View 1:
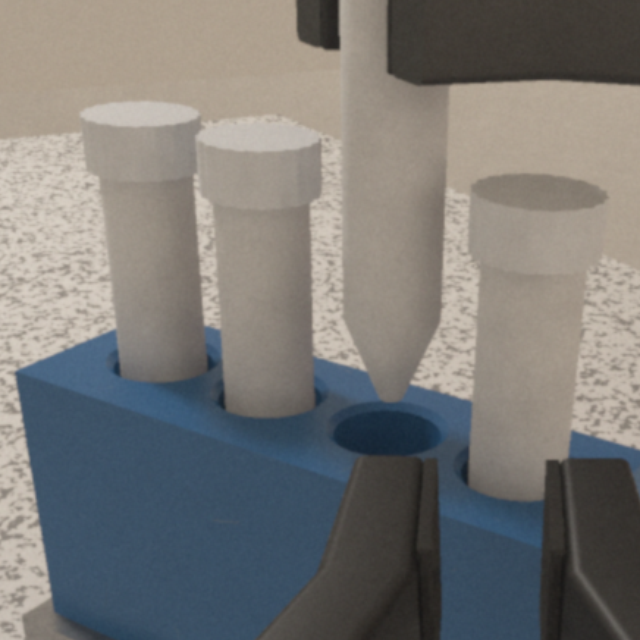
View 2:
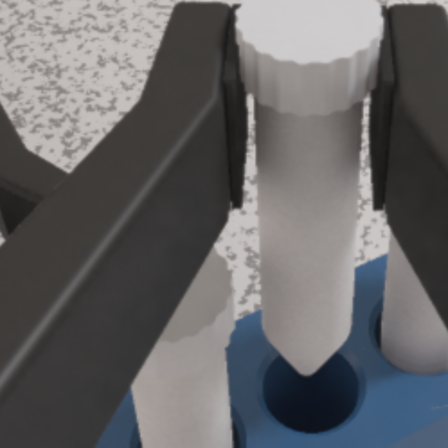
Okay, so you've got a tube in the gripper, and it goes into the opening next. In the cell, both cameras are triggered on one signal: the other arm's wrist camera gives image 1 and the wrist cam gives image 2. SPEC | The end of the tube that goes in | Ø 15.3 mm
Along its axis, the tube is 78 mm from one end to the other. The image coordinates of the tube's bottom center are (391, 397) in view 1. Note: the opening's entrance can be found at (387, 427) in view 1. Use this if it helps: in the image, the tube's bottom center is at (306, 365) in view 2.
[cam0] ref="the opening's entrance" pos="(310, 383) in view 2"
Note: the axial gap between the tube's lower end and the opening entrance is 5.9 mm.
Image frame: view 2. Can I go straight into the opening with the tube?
Yes. It's lined up and straight, so slide it straight in.
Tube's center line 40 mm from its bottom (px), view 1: (394, 146)
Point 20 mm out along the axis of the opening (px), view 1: (388, 313)
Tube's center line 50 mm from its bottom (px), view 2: (308, 168)
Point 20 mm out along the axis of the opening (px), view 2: (311, 317)
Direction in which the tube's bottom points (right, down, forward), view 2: [0.00, 0.80, 0.60]
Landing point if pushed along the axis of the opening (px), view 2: (306, 384)
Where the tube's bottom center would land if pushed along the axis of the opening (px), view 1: (390, 429)
